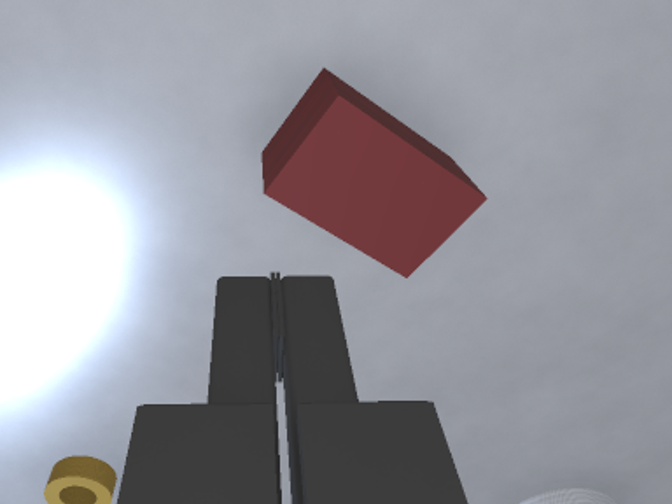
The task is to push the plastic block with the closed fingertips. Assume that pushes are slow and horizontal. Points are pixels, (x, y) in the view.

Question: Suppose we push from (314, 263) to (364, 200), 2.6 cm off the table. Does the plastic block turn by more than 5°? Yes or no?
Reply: Yes
